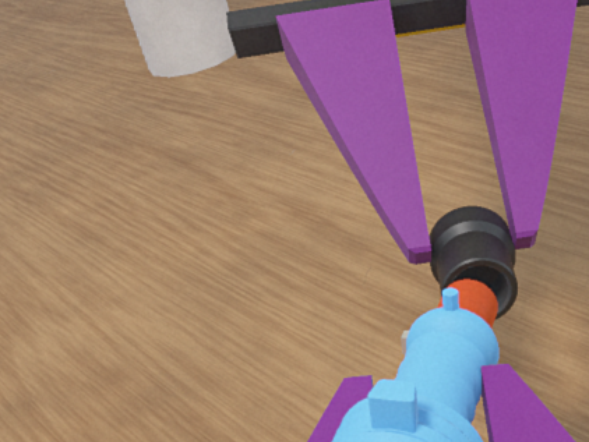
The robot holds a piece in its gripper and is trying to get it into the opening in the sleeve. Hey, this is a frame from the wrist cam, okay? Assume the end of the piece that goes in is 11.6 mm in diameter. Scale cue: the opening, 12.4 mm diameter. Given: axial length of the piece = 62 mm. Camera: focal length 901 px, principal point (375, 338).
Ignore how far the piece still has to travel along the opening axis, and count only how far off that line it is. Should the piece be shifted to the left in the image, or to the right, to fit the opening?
It should be shifted to the right.

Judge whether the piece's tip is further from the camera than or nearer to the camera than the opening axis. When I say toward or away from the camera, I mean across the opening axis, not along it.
nearer

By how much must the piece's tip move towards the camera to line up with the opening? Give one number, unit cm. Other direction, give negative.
-0.3

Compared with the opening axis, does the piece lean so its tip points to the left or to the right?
right

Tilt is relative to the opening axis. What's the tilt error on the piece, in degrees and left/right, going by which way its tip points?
16.7° right
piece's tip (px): (470, 303)
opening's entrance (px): (479, 292)
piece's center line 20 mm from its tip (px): (448, 358)
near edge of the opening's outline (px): (474, 267)
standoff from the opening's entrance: 0.8 cm
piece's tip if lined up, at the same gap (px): (483, 312)
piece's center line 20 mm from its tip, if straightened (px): (480, 359)
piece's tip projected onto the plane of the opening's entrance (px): (466, 282)
